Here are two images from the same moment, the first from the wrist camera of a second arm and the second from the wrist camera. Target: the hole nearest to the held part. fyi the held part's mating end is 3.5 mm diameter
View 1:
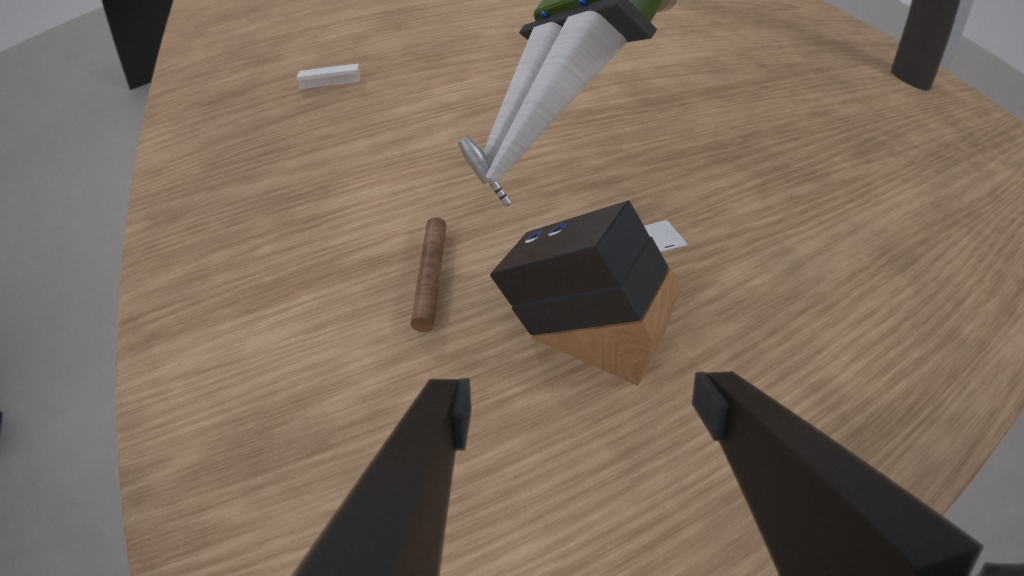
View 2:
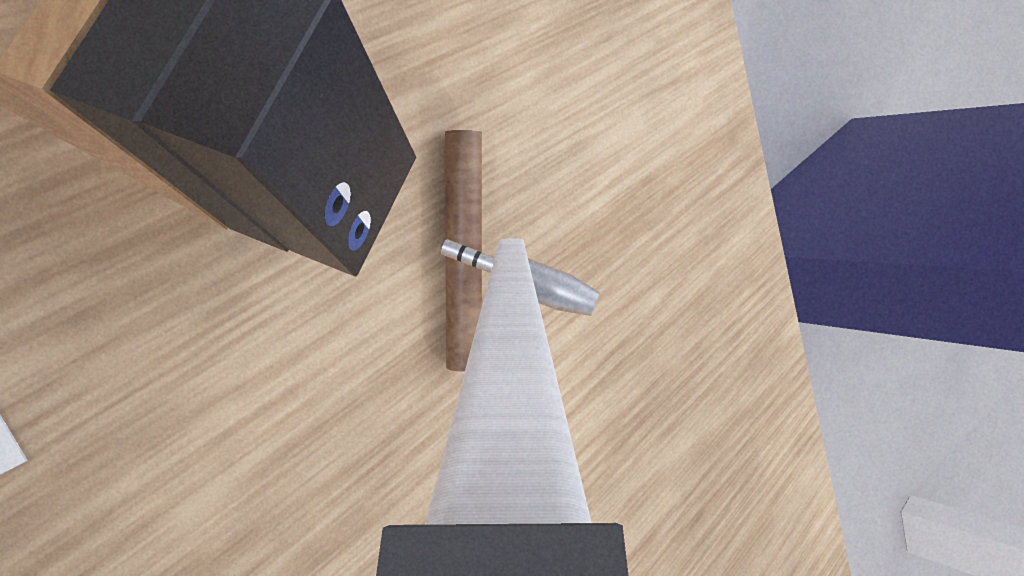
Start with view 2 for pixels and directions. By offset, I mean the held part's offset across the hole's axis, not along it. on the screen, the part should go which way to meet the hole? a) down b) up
a

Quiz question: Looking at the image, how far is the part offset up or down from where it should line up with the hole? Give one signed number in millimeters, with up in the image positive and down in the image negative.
+3.4 mm
